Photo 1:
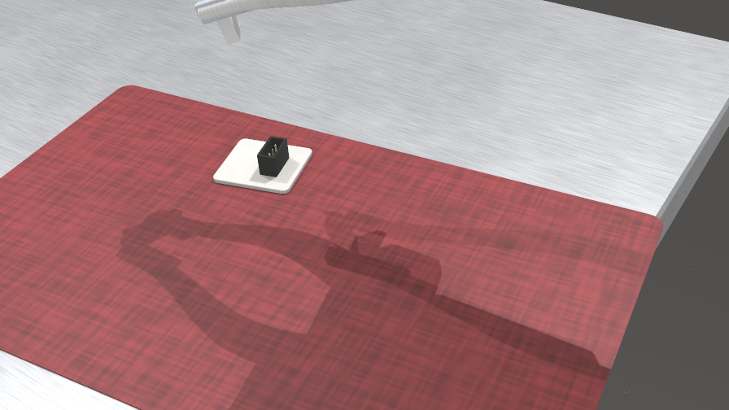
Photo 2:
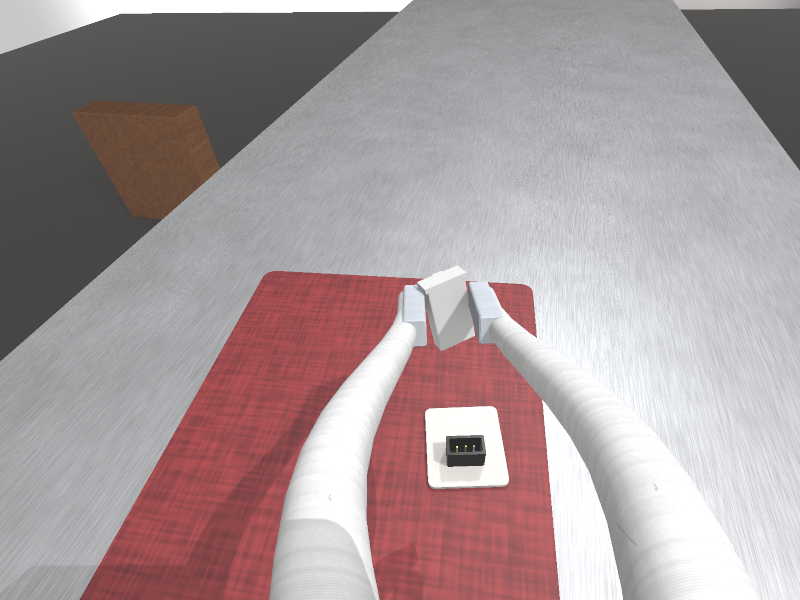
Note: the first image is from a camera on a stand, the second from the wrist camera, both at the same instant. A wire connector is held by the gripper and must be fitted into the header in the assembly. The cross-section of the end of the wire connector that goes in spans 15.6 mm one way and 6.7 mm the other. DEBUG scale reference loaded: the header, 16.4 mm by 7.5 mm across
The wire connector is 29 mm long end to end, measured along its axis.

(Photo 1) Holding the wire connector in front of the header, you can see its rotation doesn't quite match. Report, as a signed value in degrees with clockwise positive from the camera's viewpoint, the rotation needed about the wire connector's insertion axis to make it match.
+24 degrees

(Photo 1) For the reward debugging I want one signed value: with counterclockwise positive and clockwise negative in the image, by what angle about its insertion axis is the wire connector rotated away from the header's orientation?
24°

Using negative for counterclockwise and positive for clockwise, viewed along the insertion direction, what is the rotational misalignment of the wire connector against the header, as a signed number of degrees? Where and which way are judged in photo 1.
-24°

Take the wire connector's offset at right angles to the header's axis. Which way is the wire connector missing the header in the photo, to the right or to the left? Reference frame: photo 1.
It's missing it to the left.

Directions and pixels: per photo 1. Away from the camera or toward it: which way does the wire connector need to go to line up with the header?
away

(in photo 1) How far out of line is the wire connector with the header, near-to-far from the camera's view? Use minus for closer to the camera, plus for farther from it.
-1.1 mm

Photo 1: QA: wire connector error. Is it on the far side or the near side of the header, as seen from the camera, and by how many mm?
Near side, 1.1 mm

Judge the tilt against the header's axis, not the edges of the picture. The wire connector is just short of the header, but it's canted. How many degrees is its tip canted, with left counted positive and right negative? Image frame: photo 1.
-15°

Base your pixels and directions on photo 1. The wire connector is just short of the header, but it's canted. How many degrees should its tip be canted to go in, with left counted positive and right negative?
+15°

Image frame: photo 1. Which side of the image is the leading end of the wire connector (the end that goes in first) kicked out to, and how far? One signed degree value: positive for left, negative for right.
-15°

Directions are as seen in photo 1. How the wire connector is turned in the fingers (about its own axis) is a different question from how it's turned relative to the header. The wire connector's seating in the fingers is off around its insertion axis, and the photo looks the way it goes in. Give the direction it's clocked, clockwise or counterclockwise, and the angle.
counterclockwise, 23°
